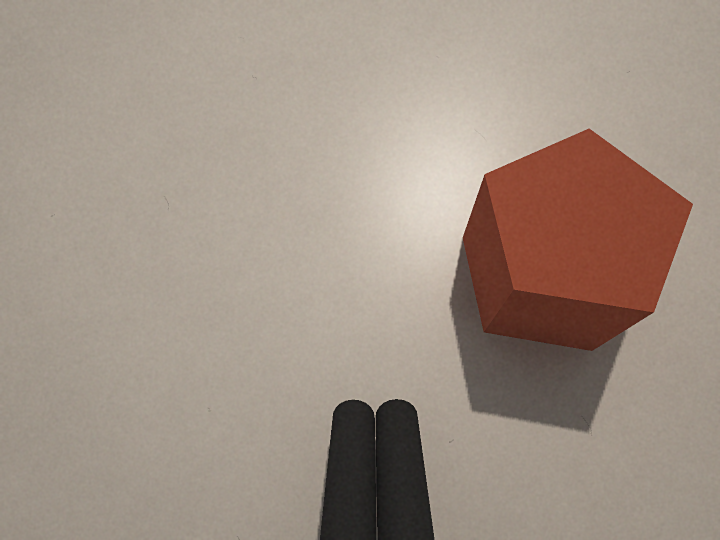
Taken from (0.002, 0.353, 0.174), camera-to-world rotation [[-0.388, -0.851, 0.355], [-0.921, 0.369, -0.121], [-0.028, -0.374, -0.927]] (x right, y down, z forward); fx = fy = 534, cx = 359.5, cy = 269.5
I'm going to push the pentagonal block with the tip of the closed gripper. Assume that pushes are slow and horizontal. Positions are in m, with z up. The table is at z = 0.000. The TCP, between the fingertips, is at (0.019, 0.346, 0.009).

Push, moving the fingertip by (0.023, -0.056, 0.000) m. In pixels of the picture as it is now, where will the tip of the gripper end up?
(505, 284)

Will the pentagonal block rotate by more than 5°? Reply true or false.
false

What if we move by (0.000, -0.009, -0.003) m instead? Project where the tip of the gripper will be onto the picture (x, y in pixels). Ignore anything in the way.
(402, 409)
